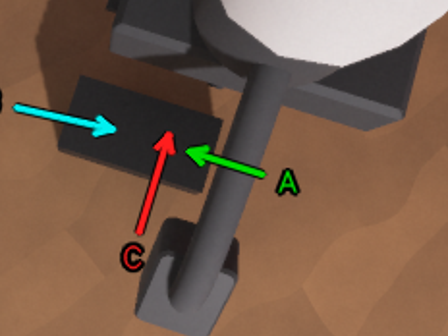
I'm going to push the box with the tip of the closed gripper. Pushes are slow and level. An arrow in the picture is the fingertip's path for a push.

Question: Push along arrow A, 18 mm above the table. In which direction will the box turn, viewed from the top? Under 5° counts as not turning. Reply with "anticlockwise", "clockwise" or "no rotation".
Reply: no rotation
